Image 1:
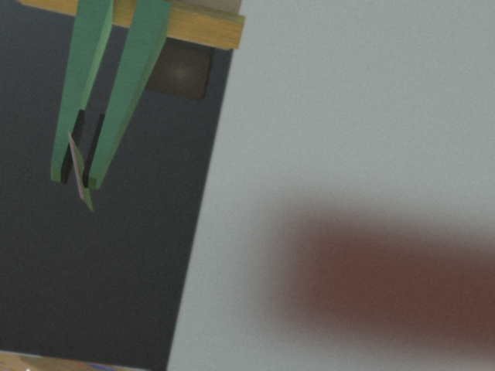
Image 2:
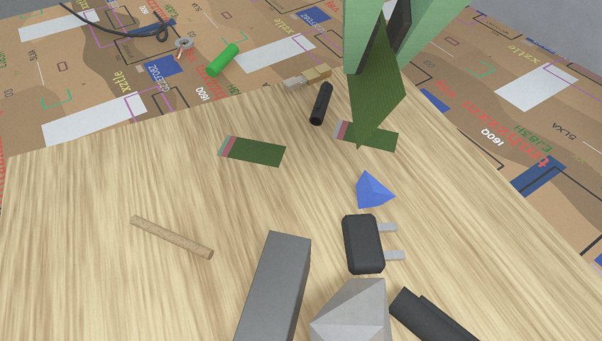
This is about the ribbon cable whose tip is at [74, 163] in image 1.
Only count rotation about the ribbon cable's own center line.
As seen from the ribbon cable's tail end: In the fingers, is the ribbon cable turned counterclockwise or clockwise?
Clockwise
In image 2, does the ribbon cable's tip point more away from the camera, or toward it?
Away
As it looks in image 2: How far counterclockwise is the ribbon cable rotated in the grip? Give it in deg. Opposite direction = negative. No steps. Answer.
-24
